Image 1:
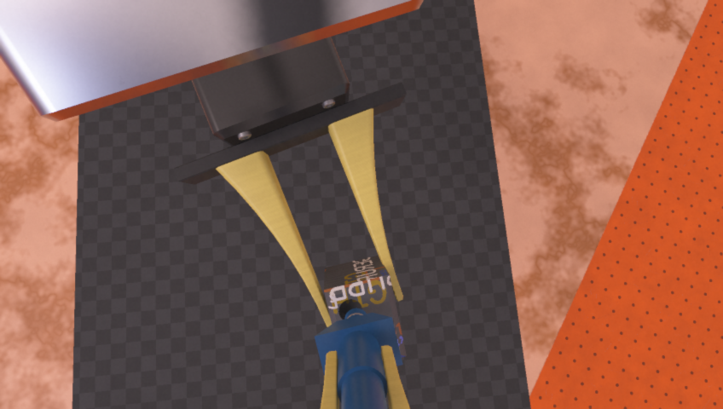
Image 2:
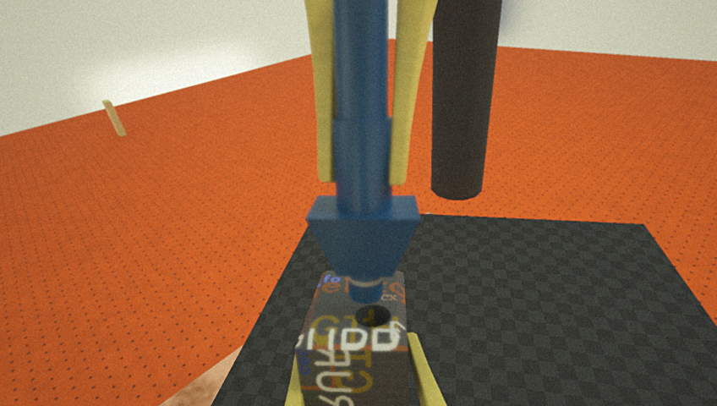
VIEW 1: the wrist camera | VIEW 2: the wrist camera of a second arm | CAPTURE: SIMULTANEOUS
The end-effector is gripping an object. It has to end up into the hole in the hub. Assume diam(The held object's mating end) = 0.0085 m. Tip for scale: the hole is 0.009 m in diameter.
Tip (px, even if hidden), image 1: (356, 318)
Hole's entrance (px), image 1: (350, 310)
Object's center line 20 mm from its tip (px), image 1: (358, 345)
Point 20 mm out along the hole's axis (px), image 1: (354, 334)
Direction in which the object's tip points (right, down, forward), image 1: [-0.05, -0.10, 0.99]
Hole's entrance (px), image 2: (372, 315)
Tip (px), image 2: (365, 294)
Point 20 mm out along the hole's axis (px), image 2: (368, 242)
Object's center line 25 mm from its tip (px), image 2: (364, 198)
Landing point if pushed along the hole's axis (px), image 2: (366, 311)
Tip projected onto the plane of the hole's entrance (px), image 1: (355, 313)
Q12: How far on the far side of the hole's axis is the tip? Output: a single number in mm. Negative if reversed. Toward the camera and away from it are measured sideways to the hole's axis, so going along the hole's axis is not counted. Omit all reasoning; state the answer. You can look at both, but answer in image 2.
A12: +1.6
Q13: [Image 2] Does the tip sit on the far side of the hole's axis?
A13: Yes
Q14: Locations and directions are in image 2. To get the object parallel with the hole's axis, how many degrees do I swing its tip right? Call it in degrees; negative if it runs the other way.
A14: +2.1
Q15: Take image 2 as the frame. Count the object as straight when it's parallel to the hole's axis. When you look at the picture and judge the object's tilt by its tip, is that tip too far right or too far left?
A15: The tip is too far left.
